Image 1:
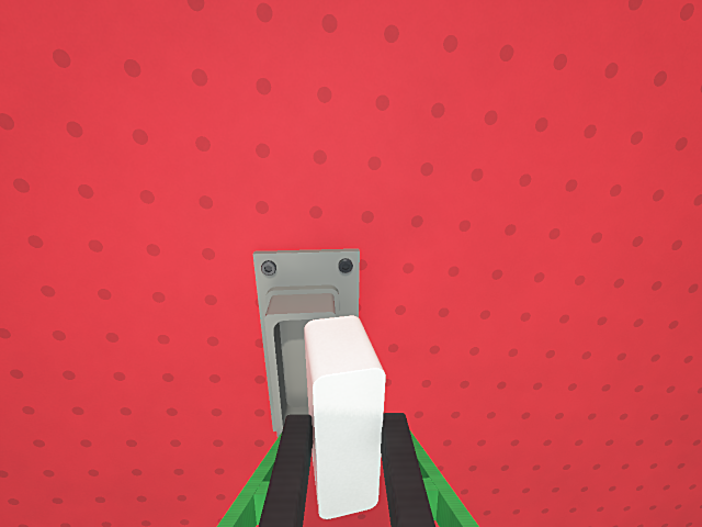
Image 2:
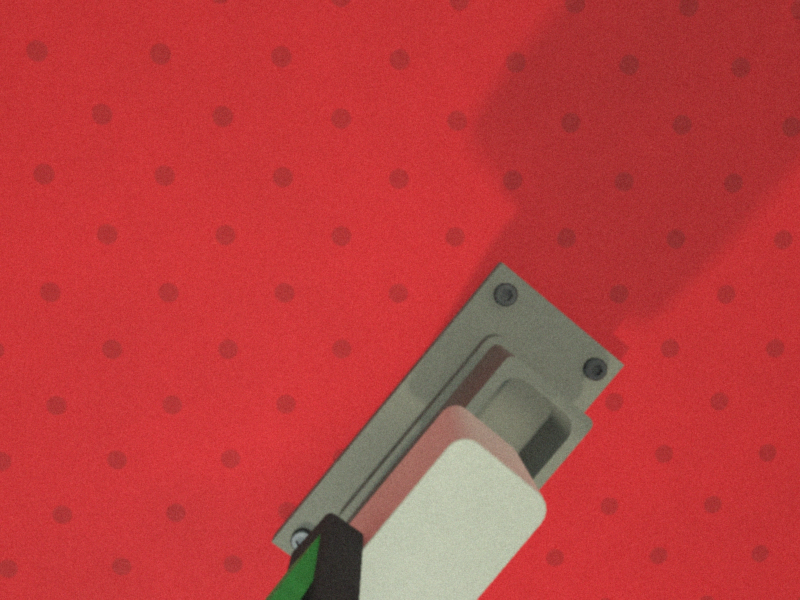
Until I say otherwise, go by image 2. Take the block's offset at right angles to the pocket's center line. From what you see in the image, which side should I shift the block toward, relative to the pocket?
The right
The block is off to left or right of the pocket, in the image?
Left
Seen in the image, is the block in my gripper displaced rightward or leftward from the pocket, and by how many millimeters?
Leftward, 14 mm
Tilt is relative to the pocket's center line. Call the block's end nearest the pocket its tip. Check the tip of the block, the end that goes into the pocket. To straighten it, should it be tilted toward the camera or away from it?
Toward the camera
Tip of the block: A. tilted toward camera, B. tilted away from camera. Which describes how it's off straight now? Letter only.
B
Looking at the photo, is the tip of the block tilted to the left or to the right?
To the right.
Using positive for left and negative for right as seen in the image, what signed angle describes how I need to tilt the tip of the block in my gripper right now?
4°
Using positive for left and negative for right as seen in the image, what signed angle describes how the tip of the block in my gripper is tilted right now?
-4°
